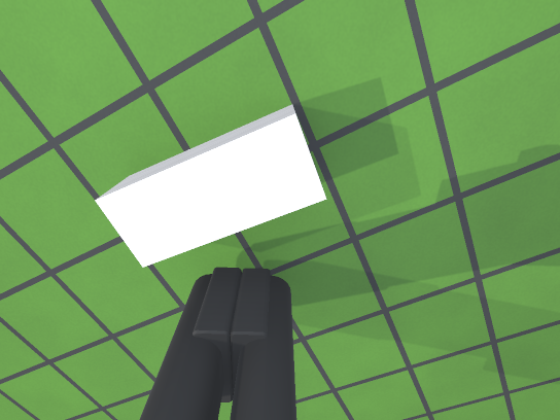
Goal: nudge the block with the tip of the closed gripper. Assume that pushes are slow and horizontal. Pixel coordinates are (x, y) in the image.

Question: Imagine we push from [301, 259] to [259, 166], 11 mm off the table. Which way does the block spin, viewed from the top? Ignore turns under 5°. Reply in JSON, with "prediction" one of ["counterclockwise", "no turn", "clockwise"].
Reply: {"prediction": "counterclockwise"}
